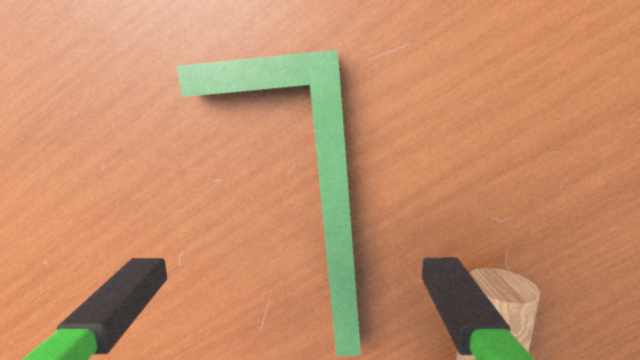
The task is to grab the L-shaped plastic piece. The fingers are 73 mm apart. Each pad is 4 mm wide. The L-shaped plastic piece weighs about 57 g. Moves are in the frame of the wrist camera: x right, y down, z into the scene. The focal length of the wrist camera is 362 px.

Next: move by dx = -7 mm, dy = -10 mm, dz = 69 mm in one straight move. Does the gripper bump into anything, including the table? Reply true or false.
false

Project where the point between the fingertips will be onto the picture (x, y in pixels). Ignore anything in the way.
[289, 211]

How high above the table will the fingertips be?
32 mm

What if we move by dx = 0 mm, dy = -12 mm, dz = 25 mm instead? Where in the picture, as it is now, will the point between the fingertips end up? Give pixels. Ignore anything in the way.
[298, 217]

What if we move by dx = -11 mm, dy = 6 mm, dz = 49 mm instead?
[276, 255]

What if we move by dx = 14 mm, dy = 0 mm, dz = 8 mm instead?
[342, 262]

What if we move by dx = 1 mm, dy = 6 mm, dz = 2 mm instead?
[296, 287]
